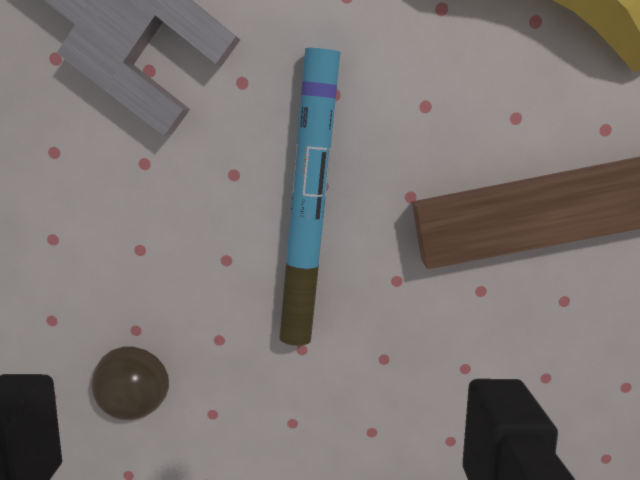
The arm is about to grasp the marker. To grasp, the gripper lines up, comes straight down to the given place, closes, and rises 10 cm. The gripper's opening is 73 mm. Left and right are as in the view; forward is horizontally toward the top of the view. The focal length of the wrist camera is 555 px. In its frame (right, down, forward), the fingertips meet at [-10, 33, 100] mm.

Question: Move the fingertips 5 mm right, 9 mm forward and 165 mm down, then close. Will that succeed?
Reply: No.

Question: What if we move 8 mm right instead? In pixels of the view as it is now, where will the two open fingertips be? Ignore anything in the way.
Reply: [104, 420] and [509, 424]

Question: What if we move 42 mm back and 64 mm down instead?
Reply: [168, 428] and [404, 430]
